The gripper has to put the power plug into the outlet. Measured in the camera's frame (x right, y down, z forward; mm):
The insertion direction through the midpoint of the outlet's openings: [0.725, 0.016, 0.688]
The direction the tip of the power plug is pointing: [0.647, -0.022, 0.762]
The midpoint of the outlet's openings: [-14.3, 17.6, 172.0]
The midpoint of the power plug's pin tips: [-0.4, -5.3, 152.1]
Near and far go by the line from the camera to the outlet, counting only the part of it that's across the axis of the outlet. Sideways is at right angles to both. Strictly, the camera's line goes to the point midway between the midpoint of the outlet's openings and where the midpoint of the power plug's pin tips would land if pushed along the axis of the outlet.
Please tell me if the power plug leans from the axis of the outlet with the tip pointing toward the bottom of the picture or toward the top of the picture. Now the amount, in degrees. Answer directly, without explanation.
2.4° up
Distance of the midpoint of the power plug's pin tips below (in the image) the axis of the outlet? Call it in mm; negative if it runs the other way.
-22.0
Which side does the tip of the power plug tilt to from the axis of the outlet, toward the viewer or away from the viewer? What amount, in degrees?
6.1° away
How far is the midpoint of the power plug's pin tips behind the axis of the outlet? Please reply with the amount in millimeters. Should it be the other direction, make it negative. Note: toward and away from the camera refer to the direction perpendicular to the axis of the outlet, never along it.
-24.8
